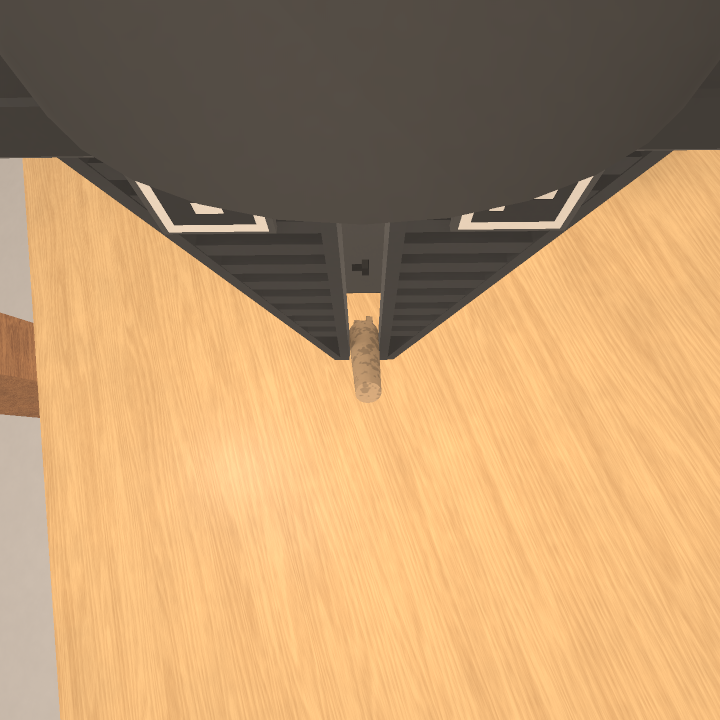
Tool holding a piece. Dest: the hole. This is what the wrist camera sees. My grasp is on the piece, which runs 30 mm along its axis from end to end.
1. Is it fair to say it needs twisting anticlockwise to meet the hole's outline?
Yes
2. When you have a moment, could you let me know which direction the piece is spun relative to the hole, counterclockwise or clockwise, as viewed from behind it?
Clockwise
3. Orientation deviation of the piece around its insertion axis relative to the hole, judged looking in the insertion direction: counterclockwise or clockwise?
clockwise
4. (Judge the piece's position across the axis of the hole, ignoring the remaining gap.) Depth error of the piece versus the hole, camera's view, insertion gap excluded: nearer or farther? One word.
farther
